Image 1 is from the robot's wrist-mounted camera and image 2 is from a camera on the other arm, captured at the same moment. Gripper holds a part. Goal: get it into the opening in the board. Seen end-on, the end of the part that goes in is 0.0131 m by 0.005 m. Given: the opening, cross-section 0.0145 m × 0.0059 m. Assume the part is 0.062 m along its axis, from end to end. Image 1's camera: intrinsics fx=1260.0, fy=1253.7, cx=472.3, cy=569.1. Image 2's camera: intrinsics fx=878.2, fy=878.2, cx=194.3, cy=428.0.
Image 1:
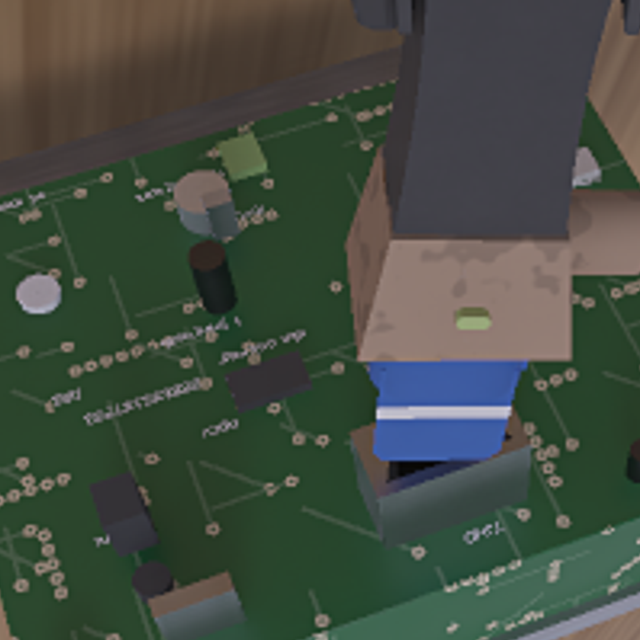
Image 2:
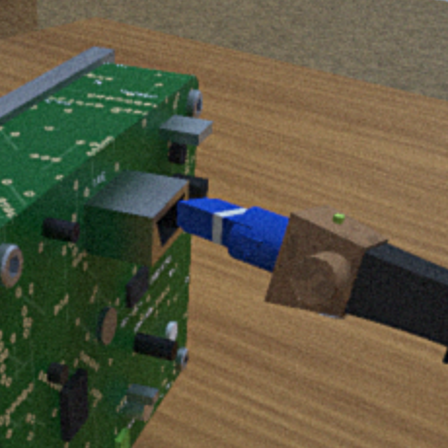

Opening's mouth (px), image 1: (440, 438)
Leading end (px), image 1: (432, 444)
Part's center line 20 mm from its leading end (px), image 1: (455, 306)
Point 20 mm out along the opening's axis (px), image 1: (435, 325)
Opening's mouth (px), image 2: (170, 222)
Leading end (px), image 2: (188, 211)
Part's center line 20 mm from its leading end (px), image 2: (293, 250)
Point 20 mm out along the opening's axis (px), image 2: (282, 244)
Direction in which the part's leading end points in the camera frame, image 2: [-0.87, -0.39, 0.31]
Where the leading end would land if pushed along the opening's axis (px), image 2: (174, 208)
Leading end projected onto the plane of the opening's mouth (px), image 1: (433, 457)
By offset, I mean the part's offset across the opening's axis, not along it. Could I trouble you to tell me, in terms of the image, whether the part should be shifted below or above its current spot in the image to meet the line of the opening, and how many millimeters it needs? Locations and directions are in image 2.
Below, 2 mm
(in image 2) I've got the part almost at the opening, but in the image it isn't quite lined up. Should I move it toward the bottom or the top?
bottom
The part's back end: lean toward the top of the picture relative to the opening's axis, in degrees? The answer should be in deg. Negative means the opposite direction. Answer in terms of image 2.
-9
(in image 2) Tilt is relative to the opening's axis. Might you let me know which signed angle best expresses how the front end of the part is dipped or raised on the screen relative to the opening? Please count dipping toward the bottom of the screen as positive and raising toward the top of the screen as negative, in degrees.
-9°
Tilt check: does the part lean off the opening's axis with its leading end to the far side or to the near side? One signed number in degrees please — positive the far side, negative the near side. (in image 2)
7
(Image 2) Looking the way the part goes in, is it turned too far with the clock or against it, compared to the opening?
With it
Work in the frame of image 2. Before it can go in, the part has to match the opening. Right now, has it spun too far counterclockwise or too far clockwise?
clockwise
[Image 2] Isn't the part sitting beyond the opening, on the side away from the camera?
Yes
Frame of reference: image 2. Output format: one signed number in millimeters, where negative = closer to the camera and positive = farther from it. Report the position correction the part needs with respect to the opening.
-1
